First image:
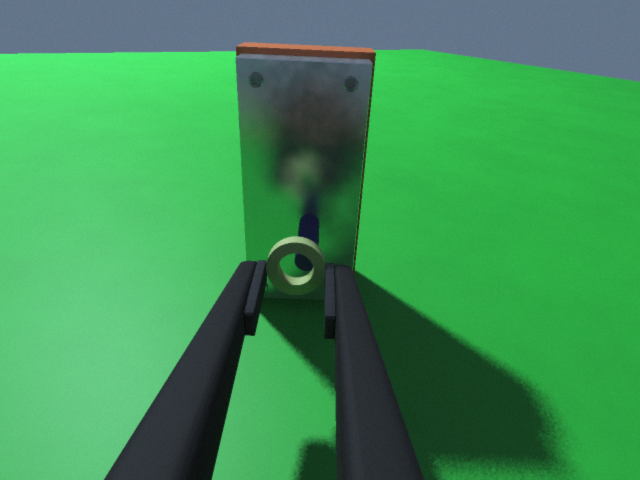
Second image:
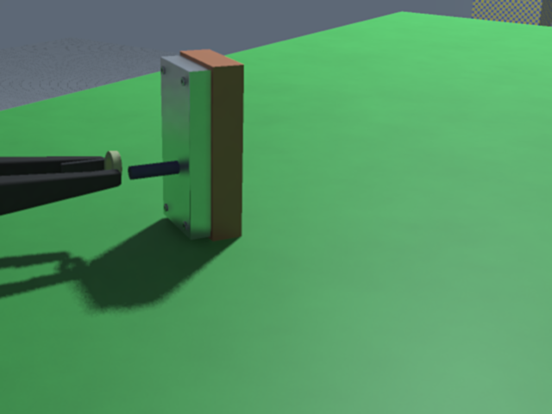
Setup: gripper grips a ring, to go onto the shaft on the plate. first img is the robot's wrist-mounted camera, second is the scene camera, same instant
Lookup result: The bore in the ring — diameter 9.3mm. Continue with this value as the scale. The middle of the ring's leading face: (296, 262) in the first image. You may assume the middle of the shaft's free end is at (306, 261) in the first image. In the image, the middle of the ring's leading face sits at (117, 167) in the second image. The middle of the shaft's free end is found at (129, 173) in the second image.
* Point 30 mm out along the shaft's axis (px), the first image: (300, 334)
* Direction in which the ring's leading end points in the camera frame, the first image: [0.01, -0.40, 0.91]
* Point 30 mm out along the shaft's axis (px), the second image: (66, 180)
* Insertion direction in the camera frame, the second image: [0.89, -0.14, 0.44]
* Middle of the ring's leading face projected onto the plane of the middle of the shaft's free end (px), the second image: (128, 166)
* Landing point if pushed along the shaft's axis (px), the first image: (297, 252)
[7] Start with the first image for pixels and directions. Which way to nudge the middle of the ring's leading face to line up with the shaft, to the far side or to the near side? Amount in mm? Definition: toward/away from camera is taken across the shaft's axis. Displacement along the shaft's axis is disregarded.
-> Far side, 2.6 mm
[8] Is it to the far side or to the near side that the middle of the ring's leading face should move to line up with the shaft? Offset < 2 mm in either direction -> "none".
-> Far side
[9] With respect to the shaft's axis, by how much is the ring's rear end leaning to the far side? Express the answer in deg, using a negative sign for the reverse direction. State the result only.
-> -5
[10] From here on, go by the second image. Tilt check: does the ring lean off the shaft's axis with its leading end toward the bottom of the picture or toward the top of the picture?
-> Down
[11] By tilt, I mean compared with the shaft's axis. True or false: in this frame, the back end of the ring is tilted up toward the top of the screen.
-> True
